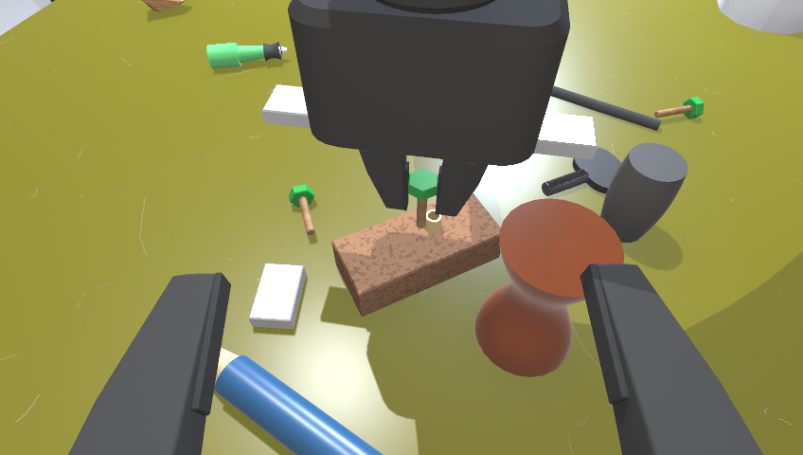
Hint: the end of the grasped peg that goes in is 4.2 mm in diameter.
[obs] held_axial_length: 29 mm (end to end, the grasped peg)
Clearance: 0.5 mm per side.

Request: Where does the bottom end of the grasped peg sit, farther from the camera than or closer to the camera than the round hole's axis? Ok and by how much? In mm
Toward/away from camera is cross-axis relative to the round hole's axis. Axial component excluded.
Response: Closer, 6 mm
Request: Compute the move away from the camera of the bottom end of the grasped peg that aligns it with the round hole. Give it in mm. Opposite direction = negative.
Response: 6
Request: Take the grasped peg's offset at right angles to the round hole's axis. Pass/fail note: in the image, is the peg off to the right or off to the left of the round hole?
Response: Off to the left
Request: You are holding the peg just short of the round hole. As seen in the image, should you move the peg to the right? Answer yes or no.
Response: Yes
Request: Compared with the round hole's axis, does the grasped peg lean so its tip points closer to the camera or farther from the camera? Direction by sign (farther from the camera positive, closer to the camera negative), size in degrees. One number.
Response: 0
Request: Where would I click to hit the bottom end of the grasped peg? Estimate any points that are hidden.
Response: [420, 225]
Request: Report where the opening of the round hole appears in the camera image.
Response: [433, 215]
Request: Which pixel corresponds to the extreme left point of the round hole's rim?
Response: [427, 215]
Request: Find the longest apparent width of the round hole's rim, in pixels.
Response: 12 px
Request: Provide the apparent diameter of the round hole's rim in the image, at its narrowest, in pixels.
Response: 9 px
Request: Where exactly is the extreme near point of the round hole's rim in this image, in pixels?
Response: [433, 220]
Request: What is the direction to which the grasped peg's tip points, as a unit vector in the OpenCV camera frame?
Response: [0.00, 0.62, 0.78]
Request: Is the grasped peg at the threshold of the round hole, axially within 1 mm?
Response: Yes
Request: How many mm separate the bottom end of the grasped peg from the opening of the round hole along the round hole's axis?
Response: 0 mm
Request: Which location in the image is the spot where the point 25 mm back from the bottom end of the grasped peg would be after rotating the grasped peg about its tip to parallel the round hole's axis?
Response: [422, 186]
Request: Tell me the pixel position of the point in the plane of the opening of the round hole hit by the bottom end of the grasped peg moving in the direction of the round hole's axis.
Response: [420, 225]
